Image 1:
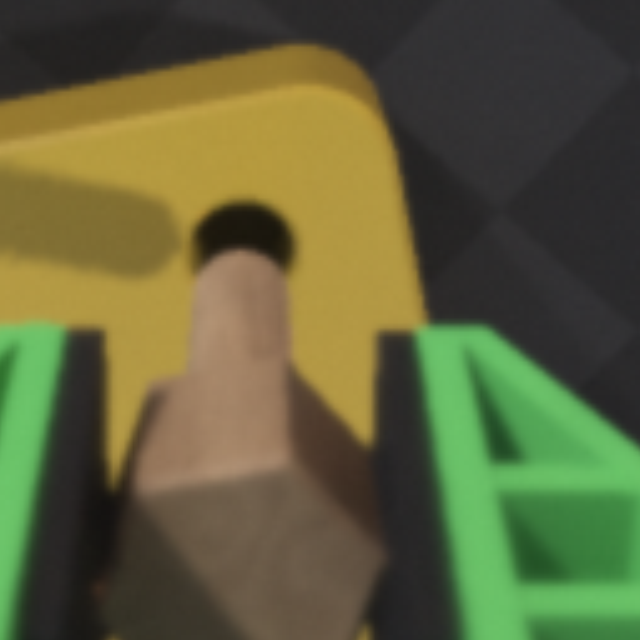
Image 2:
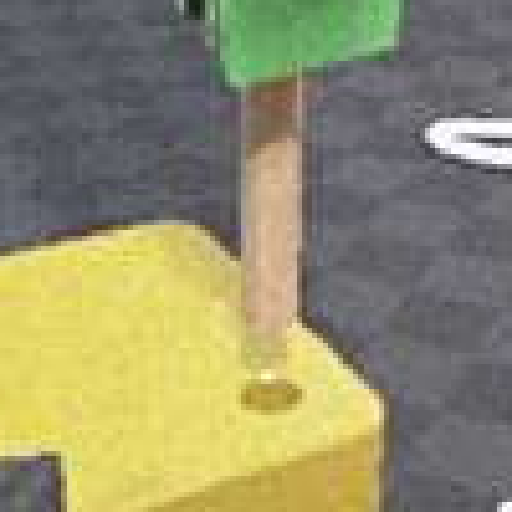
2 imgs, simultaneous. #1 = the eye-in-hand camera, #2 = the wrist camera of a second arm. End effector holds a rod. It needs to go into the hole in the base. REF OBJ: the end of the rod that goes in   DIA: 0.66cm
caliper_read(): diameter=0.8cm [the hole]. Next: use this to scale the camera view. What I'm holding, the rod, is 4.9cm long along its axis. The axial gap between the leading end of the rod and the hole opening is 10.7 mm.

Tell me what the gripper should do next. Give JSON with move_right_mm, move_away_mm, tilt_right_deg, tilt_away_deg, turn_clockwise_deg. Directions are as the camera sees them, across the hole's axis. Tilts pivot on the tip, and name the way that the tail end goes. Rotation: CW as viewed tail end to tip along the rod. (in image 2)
{"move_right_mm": 0.0, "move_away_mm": 0.0, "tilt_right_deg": 0, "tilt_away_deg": 0, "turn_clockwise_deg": 0}
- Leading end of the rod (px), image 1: (241, 296)
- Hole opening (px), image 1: (242, 255)
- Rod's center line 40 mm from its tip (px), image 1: (239, 518)
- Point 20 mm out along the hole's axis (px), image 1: (240, 337)
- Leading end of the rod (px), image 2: (269, 319)
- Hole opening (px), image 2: (269, 392)
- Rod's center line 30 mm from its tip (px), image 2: (271, 83)
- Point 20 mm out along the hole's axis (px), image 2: (269, 250)
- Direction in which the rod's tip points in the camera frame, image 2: [-0.06, 0.86, 0.51]
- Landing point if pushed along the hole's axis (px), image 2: (269, 392)
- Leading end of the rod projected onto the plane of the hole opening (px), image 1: (241, 255)
